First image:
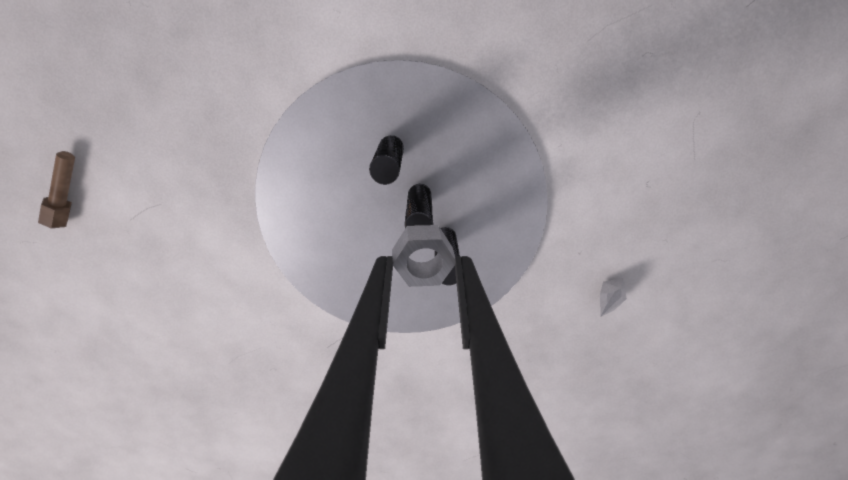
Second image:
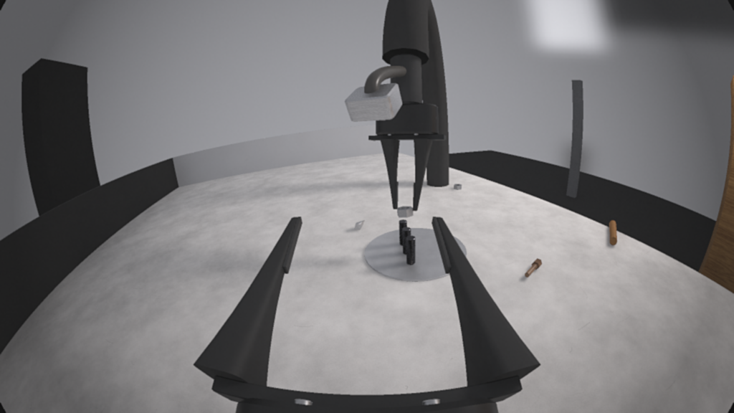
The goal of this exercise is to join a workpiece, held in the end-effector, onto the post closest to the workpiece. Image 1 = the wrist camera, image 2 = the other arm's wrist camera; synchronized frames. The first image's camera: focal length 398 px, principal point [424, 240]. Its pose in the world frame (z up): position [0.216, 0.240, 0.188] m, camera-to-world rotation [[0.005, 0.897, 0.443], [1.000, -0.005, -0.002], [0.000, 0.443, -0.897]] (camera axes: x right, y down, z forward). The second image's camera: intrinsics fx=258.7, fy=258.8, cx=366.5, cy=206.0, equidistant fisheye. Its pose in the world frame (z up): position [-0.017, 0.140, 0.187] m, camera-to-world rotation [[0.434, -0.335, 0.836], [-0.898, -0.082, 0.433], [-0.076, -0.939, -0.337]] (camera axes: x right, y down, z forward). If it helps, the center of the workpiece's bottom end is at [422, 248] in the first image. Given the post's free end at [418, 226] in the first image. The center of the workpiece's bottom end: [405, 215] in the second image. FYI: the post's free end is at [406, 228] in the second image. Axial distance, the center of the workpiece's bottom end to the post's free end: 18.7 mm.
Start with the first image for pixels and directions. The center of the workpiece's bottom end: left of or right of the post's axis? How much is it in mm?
2 mm right
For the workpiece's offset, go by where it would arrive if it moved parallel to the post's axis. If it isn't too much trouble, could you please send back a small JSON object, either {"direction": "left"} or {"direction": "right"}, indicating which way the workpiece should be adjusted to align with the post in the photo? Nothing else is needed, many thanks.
{"direction": "left"}
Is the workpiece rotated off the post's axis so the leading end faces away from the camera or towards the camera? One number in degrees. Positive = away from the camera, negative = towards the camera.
-4
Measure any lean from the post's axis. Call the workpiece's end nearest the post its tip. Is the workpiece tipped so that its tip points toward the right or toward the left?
Its tip points toward the left.
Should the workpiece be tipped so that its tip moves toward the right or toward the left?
Its tip should move toward the right.
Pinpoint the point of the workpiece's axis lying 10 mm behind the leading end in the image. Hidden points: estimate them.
[424, 263]
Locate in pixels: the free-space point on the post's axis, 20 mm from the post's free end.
[418, 248]
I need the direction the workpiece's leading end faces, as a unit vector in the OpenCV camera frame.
[-0.09, -0.51, 0.85]
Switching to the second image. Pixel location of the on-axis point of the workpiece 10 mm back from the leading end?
[404, 208]
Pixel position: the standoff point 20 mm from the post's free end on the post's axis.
[406, 214]
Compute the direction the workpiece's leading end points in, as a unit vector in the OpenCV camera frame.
[0.12, 0.97, 0.23]
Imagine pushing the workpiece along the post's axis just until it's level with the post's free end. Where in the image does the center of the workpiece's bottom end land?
[405, 228]
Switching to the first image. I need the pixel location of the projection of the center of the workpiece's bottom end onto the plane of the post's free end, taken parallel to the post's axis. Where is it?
[422, 226]
